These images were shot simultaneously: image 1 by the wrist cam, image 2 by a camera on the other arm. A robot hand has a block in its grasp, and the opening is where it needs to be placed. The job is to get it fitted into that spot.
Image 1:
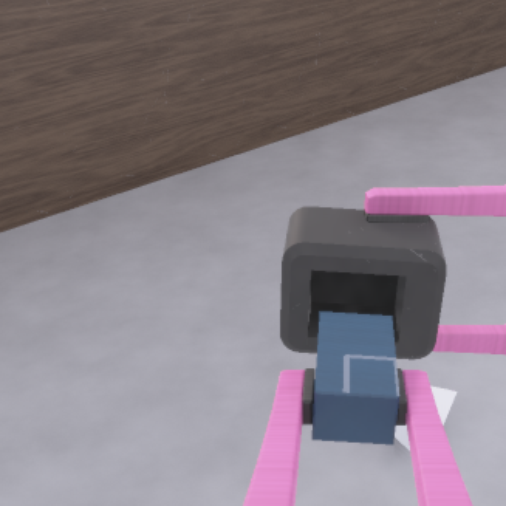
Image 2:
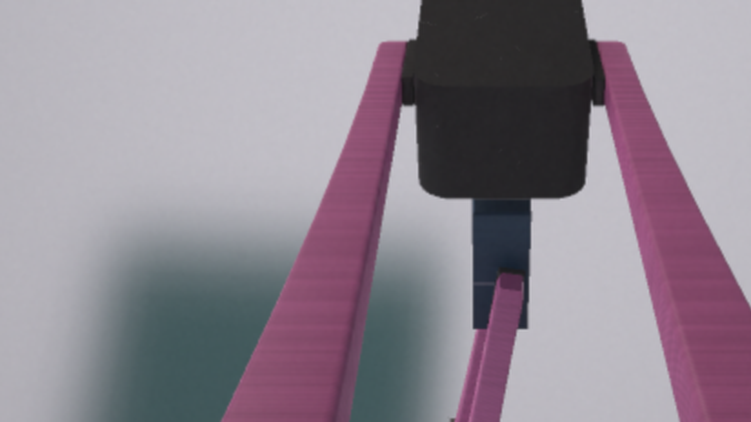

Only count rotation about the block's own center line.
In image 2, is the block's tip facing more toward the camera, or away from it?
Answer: Toward

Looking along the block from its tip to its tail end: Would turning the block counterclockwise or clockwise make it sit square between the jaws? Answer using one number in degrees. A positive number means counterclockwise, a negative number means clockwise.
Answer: -4

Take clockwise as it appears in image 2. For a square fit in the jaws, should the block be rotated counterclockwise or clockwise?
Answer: Clockwise

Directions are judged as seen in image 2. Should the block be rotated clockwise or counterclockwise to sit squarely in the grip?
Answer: Clockwise

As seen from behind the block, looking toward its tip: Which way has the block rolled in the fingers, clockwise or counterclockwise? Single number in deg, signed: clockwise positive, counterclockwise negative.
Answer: 4
